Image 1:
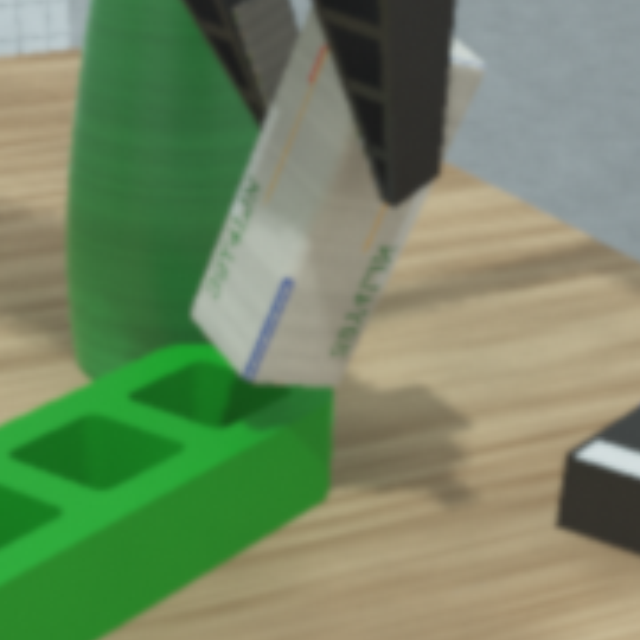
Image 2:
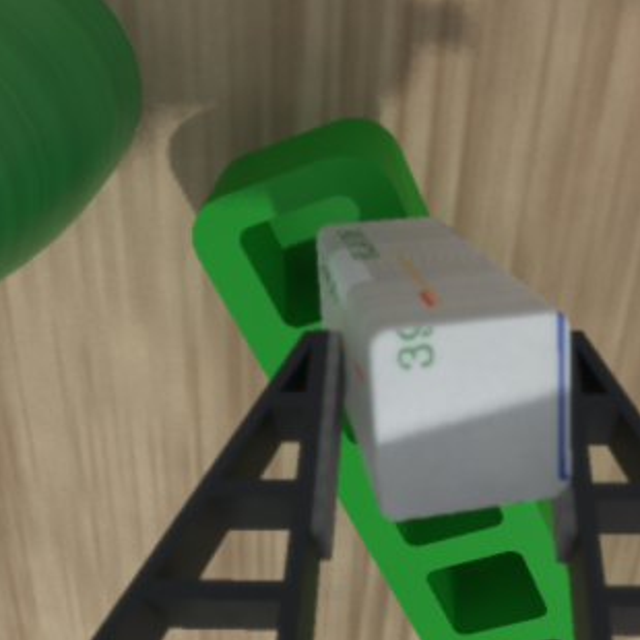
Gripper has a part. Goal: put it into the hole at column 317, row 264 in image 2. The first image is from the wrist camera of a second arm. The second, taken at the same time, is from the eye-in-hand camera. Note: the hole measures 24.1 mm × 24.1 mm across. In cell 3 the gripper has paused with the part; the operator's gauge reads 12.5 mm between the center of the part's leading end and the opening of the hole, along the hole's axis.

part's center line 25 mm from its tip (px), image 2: (411, 324)

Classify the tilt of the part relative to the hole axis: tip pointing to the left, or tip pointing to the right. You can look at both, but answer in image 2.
left

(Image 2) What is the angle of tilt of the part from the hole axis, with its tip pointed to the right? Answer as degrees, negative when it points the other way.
-10
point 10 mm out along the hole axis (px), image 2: (310, 291)
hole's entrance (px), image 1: (210, 393)
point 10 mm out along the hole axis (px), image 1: (210, 342)
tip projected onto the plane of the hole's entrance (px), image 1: (263, 415)
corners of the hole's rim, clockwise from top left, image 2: (233, 232), (349, 190), (399, 295), (288, 331)
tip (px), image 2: (382, 282)
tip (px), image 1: (265, 350)

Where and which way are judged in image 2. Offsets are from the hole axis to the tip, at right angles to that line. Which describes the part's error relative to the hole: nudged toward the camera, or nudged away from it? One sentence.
It's nudged toward the camera.

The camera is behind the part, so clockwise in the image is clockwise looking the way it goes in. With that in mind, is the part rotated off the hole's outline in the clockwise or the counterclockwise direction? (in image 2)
It's rotated off in the clockwise direction.

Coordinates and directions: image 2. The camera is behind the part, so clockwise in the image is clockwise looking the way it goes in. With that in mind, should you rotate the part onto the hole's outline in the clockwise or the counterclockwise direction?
Rotate it in the counterclockwise direction.
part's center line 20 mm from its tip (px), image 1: (308, 249)
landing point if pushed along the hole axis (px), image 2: (387, 248)

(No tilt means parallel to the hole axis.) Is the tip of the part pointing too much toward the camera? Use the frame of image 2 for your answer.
No

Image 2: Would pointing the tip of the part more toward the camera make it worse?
No

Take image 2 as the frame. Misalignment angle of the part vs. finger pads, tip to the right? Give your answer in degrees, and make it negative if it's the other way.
-14
